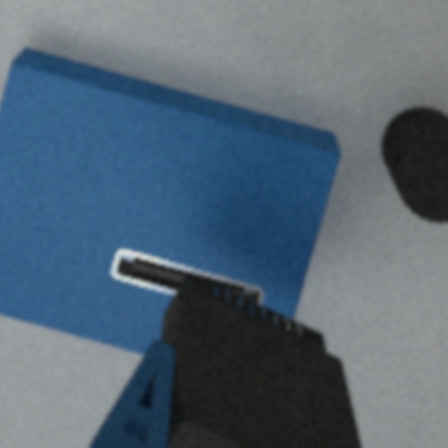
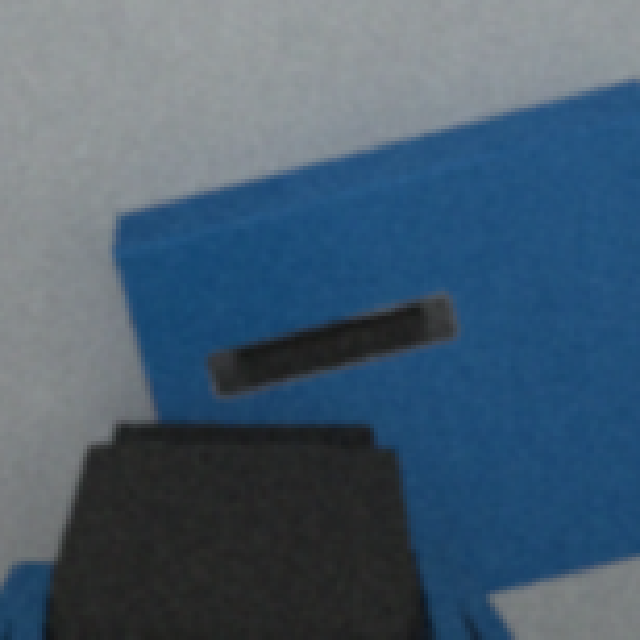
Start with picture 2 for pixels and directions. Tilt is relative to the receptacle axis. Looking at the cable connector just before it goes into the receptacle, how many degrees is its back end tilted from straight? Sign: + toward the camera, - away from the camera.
+4°
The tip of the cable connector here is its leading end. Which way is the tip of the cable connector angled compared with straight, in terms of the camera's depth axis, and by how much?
Away from the camera, 4°
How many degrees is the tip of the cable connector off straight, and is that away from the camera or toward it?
4°, away from the camera
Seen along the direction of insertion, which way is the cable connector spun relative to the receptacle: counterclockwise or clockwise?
It's spun clockwise.
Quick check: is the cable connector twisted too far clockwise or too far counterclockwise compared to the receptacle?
clockwise
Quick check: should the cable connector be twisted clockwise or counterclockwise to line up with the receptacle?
counterclockwise
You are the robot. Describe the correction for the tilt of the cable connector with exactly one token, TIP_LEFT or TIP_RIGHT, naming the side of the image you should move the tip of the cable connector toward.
TIP_LEFT
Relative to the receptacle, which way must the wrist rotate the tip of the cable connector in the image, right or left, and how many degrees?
Left, 4 degrees
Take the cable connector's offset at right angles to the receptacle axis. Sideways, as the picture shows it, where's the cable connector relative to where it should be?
Too far left
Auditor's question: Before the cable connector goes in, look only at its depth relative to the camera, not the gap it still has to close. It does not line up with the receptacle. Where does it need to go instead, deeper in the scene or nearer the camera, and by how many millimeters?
Nearer the camera, 5 mm
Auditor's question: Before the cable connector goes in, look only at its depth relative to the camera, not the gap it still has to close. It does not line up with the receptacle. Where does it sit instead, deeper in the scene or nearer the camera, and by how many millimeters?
Deeper in the scene, 5 mm
